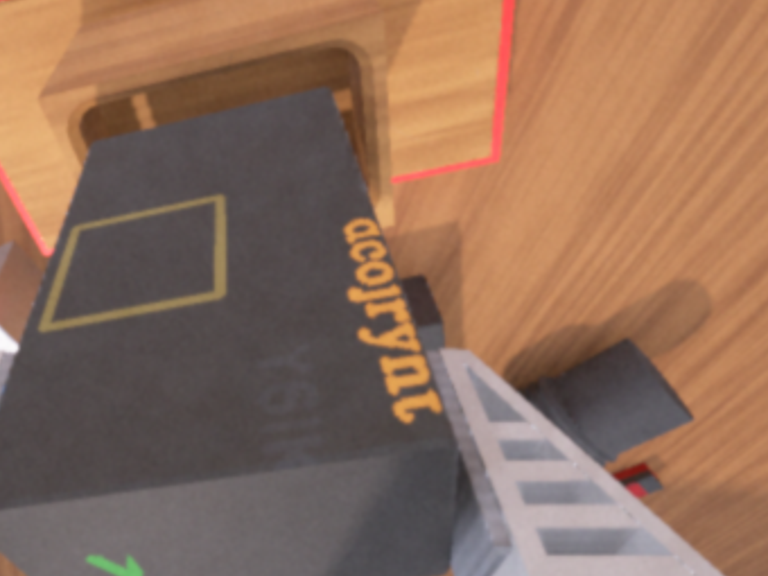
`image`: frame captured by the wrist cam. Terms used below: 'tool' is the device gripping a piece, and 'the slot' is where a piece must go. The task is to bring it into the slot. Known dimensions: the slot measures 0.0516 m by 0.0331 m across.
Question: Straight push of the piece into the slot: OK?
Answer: Yes. It's lined up and straight, so push it straight in.
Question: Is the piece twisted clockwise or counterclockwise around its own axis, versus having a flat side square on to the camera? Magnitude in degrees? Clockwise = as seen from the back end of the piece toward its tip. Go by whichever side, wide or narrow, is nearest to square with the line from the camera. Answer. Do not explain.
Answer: 14° counterclockwise
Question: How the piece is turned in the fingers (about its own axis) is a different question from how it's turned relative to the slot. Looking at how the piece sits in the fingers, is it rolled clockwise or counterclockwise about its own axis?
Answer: counterclockwise
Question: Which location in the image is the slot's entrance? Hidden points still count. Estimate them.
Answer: (231, 167)
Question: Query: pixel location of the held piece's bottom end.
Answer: (223, 178)
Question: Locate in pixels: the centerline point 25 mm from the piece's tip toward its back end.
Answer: (223, 255)
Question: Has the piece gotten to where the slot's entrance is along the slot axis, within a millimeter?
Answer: yes
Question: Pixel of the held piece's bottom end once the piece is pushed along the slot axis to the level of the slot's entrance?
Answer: (223, 177)
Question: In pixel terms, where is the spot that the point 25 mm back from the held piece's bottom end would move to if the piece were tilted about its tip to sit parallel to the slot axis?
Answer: (223, 255)
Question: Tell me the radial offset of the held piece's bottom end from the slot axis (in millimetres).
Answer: 2.6
